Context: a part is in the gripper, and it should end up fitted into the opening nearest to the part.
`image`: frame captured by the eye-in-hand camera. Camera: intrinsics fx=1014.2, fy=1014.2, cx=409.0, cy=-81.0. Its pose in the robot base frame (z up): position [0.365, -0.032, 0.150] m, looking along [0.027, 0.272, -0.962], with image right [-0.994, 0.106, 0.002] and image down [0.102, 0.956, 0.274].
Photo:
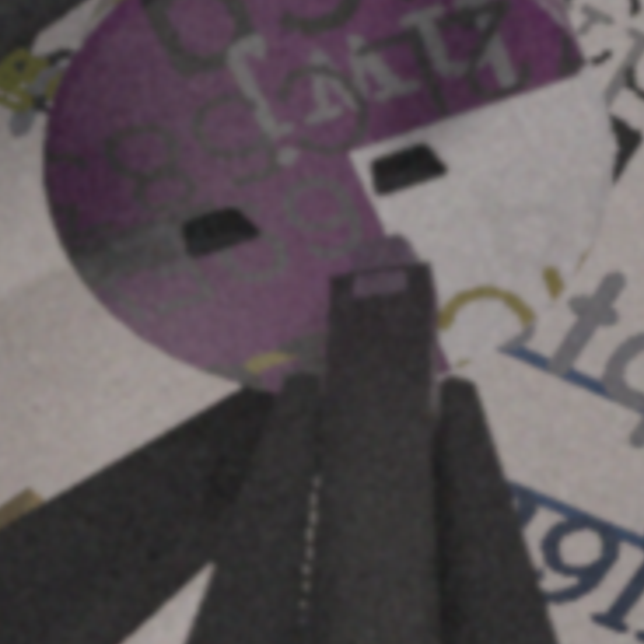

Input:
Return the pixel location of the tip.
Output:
(385, 246)

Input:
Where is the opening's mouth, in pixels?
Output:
(405, 168)

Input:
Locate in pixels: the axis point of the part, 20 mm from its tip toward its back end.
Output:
(380, 436)

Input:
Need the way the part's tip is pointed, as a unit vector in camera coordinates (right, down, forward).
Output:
[-0.01, -0.35, 0.94]

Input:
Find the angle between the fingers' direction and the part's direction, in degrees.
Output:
6

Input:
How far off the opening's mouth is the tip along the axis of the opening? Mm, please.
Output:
6.6 mm

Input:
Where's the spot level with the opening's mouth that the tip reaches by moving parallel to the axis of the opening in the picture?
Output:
(383, 197)

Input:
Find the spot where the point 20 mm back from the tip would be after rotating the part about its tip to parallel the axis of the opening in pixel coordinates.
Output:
(393, 447)

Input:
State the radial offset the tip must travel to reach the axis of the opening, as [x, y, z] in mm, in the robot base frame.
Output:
[-2.4, -3.0, 0.3]

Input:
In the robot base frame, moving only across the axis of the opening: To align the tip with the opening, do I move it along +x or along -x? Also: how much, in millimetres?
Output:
2.4 mm -x

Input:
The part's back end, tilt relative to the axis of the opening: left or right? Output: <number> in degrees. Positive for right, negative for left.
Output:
-2

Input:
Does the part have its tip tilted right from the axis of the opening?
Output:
yes

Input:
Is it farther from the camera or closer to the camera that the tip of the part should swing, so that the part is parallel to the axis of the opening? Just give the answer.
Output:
closer

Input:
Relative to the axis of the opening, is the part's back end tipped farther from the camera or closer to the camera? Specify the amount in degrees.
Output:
3° closer

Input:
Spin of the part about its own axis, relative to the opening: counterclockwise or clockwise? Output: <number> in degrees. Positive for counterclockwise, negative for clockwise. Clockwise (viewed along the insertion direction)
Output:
-10

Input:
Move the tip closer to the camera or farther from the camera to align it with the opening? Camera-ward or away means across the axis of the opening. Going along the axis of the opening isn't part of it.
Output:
closer

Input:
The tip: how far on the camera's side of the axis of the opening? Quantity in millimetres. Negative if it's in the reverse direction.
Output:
-3.2

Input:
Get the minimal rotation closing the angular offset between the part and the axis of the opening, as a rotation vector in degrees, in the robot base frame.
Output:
[-3, -2, 0]
